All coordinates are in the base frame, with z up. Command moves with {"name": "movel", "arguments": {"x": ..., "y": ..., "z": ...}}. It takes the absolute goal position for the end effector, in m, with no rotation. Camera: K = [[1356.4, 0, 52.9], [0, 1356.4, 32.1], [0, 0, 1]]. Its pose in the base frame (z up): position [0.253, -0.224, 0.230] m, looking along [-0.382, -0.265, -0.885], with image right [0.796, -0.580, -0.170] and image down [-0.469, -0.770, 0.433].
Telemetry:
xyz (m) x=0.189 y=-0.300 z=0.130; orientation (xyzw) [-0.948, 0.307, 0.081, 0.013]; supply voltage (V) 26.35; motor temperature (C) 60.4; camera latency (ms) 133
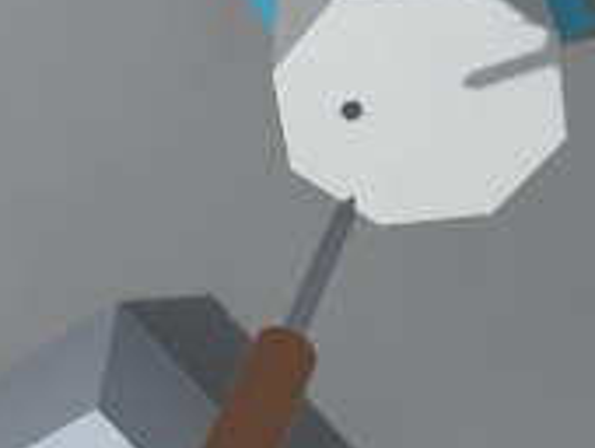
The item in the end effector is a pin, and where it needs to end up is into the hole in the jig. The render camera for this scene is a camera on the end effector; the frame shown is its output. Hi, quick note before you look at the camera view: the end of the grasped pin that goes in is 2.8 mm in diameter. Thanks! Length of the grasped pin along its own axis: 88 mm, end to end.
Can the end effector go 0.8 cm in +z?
{"name": "movel", "arguments": {"x": 0.189, "y": -0.300, "z": 0.138}}

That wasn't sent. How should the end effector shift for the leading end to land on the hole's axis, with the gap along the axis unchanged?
{"name": "movel", "arguments": {"x": 0.189, "y": -0.300, "z": 0.130}}
